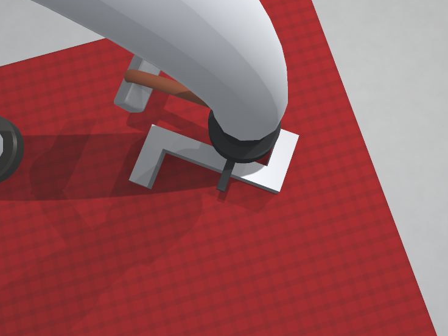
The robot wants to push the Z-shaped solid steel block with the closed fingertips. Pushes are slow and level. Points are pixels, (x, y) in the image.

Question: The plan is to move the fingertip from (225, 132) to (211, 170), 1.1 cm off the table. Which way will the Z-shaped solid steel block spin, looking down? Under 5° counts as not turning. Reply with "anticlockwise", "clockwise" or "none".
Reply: none
